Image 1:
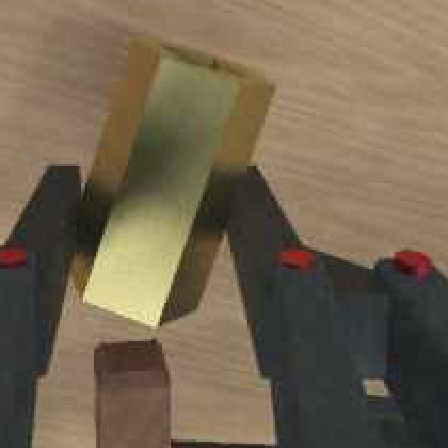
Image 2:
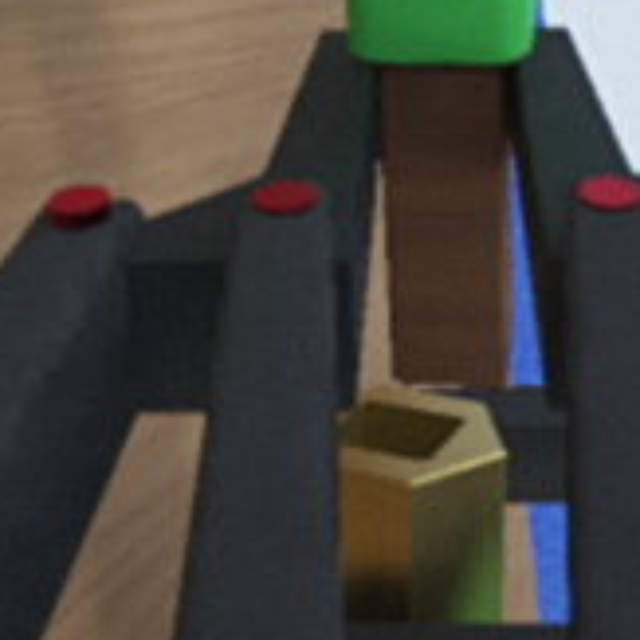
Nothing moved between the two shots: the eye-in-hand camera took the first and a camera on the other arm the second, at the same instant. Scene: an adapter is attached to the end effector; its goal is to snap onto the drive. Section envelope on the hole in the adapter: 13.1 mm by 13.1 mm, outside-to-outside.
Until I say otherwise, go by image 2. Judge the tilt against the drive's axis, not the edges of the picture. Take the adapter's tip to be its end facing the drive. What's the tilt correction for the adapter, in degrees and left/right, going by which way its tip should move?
4° left
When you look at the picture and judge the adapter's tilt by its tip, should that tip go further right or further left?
The tip should go further left.
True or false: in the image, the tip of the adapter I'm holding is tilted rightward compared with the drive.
True
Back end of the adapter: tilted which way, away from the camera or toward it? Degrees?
Toward the camera, 18°
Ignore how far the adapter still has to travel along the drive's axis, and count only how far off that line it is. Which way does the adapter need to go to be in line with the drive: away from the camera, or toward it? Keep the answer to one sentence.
It needs to go toward the camera.
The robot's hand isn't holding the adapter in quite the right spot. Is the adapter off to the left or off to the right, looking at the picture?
It's off to the left.
